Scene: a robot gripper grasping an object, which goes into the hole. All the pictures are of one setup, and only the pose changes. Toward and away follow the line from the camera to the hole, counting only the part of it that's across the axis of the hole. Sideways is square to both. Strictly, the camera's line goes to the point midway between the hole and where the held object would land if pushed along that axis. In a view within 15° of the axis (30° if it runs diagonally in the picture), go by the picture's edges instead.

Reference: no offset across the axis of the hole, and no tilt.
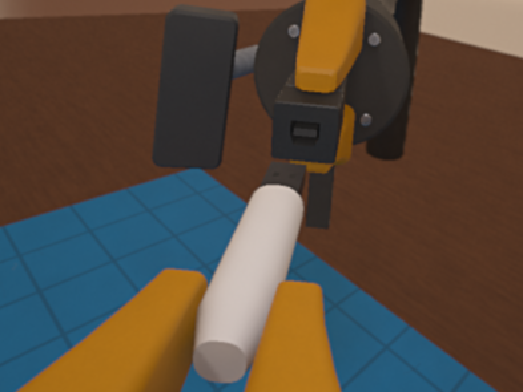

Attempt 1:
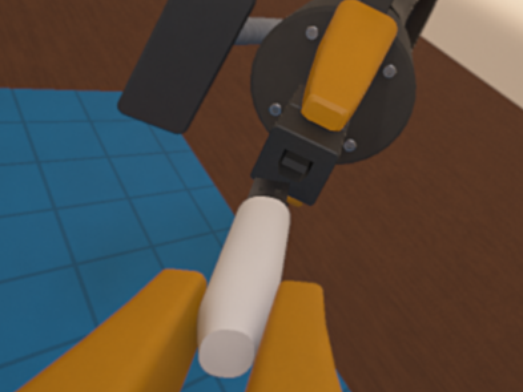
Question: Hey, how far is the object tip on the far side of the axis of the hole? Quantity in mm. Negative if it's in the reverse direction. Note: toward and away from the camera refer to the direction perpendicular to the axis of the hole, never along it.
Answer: 2.0

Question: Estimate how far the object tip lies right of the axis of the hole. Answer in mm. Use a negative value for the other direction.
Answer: -2.3

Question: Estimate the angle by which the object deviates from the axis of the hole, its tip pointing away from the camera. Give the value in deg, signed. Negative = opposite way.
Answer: 12

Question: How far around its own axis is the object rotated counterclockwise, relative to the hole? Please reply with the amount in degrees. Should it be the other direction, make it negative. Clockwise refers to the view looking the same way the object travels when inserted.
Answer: 14

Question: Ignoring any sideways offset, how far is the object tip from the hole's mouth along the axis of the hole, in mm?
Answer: 11.1 mm
